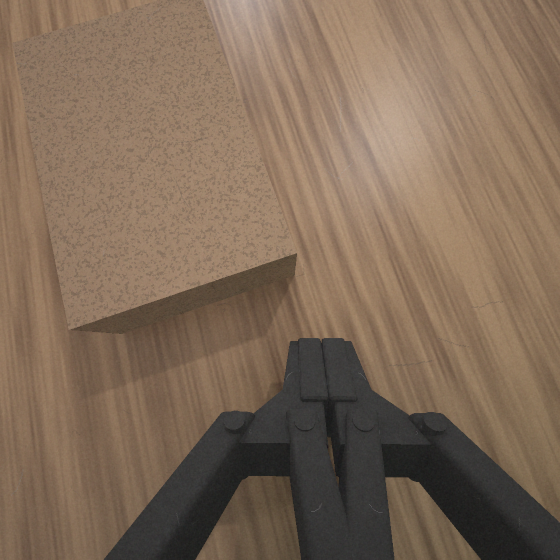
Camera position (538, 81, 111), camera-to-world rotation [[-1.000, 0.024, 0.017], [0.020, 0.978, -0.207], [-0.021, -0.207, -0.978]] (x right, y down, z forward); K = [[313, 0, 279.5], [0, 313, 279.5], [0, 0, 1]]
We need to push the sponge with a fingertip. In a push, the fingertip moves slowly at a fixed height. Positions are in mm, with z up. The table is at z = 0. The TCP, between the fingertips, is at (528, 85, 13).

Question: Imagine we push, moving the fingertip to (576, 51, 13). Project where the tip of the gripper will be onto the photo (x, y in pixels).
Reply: (170, 254)

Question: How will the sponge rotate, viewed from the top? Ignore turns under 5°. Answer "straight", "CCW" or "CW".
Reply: CW
